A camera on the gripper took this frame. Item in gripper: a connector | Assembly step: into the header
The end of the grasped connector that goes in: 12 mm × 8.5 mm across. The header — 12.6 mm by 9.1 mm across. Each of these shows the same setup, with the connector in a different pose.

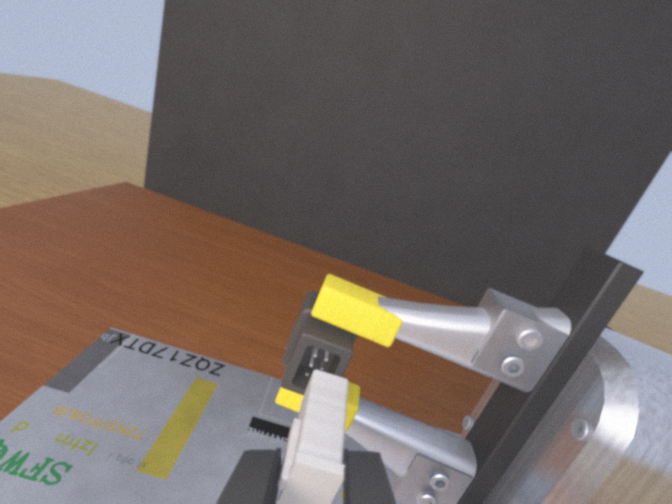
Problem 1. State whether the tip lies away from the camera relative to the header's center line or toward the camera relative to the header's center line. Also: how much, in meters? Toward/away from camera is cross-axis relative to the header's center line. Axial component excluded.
Away, 0.001 m
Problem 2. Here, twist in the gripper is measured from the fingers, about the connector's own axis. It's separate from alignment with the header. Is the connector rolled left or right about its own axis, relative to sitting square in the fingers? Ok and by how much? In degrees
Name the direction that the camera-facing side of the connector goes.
Right, 17.5°
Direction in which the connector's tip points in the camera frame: [0.09, -0.42, 0.90]
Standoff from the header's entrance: 0.006 m

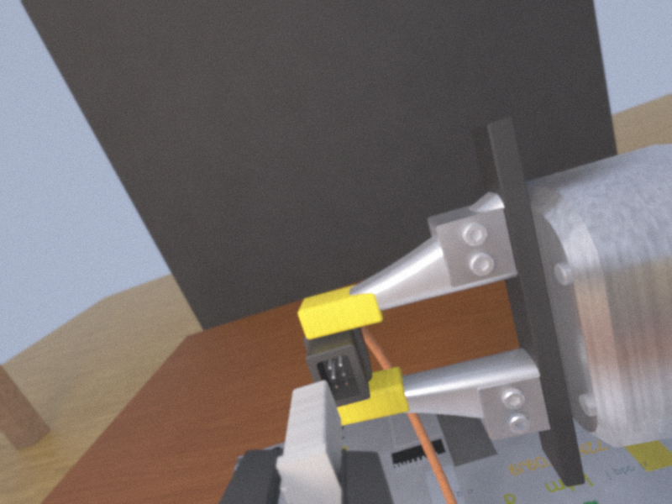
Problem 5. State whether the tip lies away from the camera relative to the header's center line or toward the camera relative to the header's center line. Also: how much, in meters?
0.000 m
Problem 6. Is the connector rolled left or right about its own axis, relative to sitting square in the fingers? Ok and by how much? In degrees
Left, 18.9°
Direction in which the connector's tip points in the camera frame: [-0.02, -0.23, 0.97]
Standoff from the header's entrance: 0.012 m

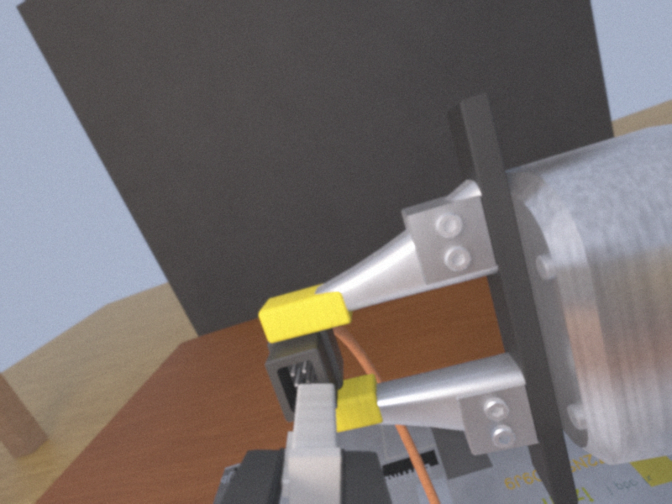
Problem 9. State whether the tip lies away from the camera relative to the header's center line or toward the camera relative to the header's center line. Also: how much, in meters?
Away, 0.002 m
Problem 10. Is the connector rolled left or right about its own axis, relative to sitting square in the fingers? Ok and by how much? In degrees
0.0°
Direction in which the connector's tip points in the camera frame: [-0.04, -0.23, 0.97]
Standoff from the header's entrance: 0.003 m

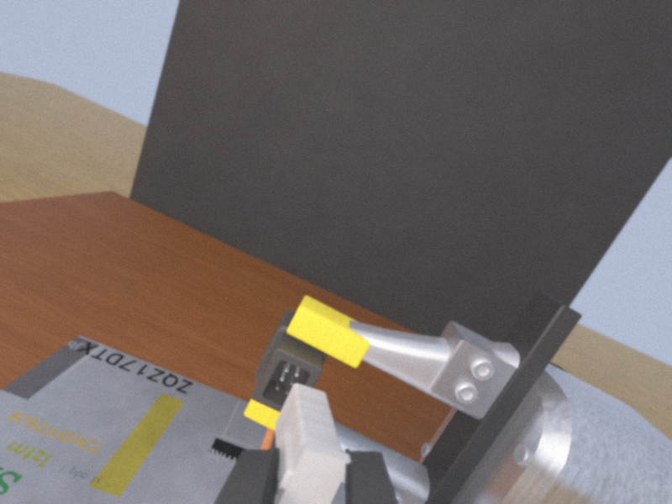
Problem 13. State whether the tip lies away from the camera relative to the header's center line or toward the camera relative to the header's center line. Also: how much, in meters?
Toward, 0.002 m
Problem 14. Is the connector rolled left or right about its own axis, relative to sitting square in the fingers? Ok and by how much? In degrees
Right, 24.9°
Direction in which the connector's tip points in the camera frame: [-0.18, -0.19, 0.96]
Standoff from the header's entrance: 0.011 m

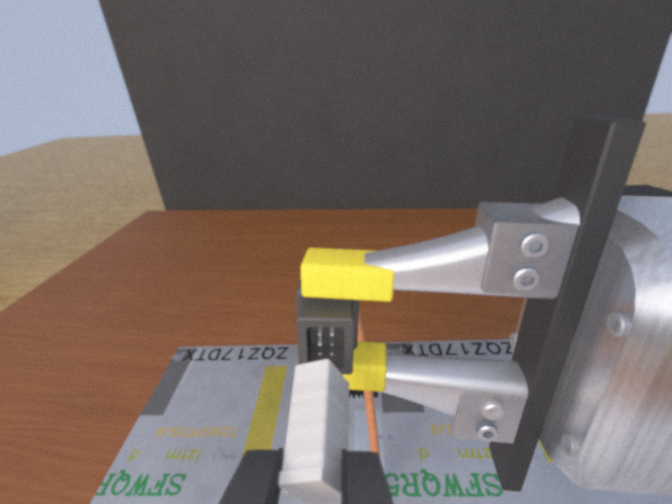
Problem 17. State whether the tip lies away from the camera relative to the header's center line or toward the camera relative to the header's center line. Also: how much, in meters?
Away, 0.002 m
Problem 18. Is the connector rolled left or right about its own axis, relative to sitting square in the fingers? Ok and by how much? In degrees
Left, 24.2°
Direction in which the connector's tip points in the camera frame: [0.04, -0.69, 0.73]
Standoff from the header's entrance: 0.007 m

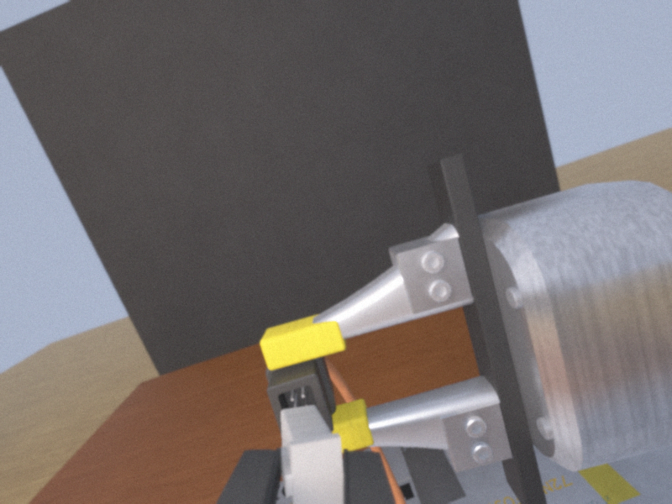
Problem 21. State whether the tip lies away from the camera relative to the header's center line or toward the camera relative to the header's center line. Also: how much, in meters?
0.000 m
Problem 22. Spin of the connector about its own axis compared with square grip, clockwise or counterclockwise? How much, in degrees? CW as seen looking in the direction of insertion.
Counterclockwise, 4.7°
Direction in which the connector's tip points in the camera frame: [-0.23, 0.11, 0.97]
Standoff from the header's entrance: 0.010 m

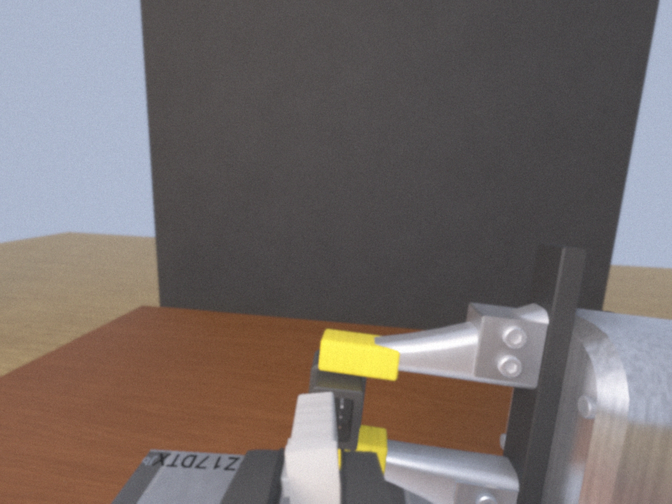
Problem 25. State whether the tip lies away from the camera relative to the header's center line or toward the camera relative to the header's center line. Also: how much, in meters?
Toward, 0.007 m
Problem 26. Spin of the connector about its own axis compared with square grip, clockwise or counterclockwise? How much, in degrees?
Counterclockwise, 5.4°
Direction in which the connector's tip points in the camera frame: [-0.02, -0.08, 1.00]
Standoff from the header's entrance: 0.011 m

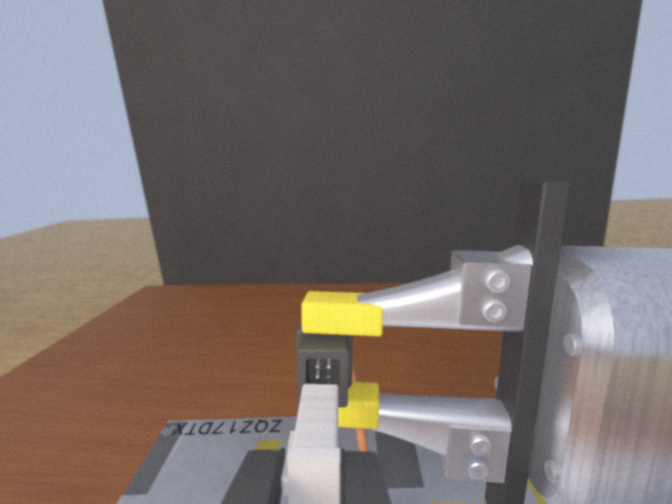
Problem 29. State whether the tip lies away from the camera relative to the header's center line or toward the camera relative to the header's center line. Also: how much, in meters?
0.000 m
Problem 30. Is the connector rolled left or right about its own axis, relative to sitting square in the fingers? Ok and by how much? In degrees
0.0°
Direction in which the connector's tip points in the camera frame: [0.01, -0.22, 0.98]
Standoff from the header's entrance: 0.011 m
